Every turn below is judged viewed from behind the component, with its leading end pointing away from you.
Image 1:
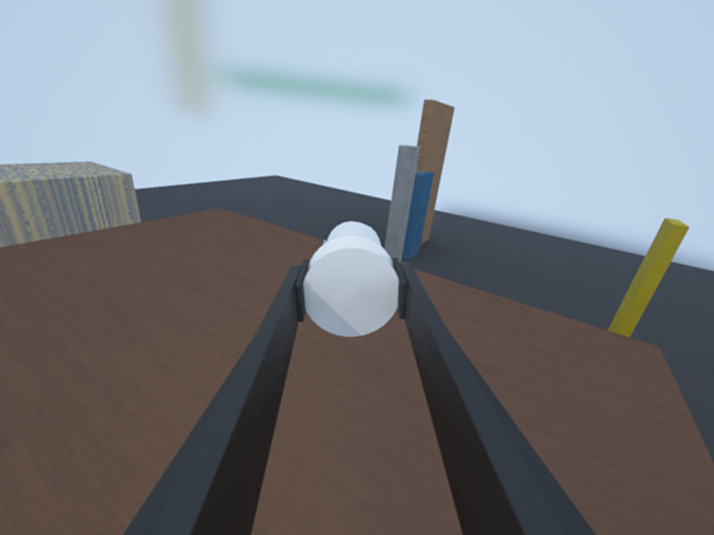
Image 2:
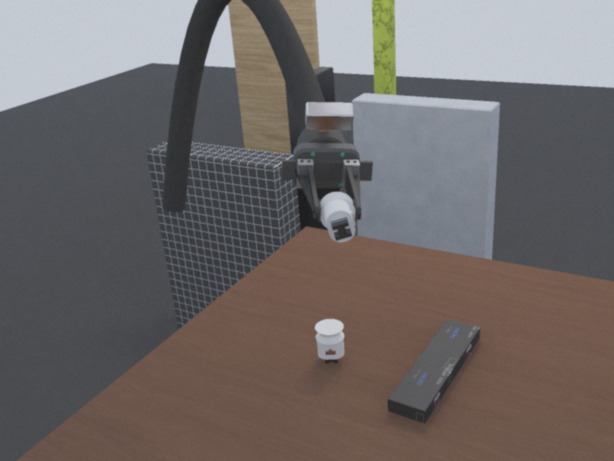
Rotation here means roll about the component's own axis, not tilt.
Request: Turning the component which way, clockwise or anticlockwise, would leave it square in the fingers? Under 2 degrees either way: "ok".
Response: Anticlockwise
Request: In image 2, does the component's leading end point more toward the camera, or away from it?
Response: Toward
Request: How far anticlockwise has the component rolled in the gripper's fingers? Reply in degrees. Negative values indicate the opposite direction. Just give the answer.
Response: -18.2
